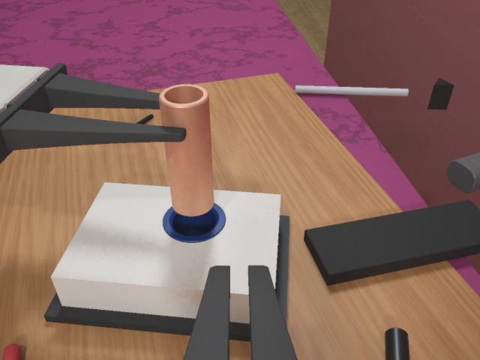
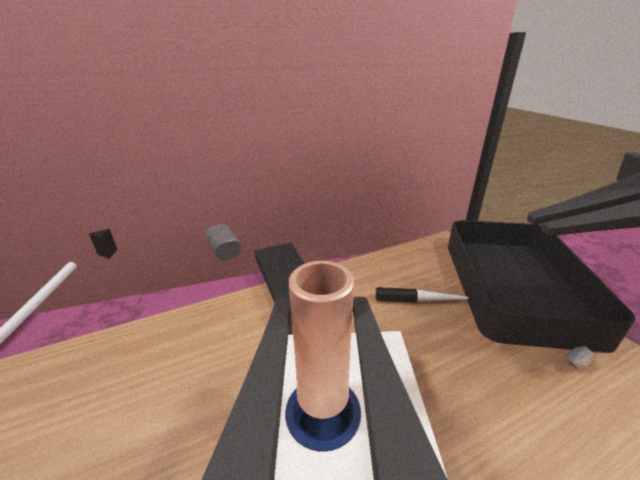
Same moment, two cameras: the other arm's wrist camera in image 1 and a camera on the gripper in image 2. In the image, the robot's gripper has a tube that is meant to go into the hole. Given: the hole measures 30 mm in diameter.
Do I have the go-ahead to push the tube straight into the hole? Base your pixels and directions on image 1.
Yes. It's lined up and straight, so guide it straight in.
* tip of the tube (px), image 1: (193, 202)
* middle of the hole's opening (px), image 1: (194, 218)
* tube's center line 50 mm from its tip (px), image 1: (187, 137)
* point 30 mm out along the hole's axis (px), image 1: (191, 184)
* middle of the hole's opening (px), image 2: (323, 409)
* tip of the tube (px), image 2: (322, 393)
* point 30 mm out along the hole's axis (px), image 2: (322, 375)
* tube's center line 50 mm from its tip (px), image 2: (322, 326)
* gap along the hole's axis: 14.8 mm
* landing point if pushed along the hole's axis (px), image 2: (323, 409)
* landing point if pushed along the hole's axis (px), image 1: (194, 218)
